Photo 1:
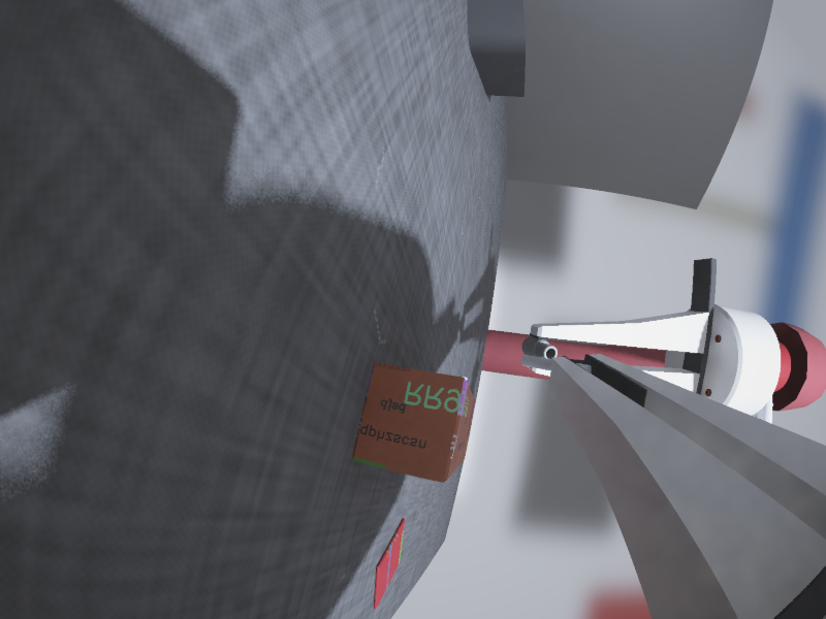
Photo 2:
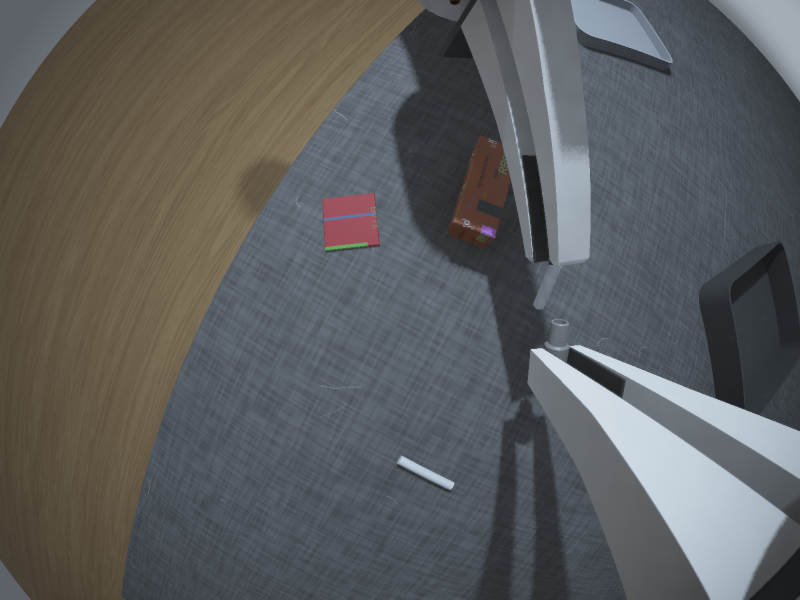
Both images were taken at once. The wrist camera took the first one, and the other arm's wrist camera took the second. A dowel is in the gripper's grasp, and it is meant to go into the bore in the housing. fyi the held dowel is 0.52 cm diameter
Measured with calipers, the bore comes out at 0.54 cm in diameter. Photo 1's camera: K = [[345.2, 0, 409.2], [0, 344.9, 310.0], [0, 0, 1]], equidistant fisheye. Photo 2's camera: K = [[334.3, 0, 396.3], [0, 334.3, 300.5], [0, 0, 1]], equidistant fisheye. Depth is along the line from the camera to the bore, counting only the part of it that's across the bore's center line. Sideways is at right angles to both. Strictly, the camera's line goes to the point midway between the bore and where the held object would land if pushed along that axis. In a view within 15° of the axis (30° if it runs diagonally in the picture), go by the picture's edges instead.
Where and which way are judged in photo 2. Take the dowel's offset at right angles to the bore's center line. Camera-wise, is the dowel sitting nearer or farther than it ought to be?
farther

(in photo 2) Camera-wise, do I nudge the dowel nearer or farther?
nearer

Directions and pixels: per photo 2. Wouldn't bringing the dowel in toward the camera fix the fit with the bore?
Yes

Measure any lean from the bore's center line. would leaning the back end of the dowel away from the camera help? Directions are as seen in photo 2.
yes

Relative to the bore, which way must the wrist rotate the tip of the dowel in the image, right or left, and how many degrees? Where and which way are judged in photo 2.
Right, 15 degrees

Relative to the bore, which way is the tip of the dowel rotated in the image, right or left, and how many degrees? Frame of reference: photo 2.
Left, 15 degrees

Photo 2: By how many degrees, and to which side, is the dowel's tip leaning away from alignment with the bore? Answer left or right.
15 degrees, left

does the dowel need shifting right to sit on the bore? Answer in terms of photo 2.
yes

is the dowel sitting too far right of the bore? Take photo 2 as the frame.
no

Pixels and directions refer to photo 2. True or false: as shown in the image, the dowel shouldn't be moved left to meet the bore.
True
